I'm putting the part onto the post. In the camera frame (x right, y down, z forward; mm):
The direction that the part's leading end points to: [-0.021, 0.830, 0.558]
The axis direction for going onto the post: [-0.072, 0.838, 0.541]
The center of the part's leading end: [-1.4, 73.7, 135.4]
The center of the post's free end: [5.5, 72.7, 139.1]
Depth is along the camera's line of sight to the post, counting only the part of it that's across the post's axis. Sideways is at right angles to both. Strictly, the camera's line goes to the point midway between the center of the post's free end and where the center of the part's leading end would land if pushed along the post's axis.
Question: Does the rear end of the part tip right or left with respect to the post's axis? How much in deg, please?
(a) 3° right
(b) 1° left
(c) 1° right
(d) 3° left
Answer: d
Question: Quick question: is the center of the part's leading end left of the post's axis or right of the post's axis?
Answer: Left
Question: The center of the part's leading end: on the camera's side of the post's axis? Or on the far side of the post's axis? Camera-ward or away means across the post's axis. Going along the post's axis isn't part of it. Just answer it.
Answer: Camera's side
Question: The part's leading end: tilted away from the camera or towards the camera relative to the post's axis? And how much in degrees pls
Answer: Away, 1°
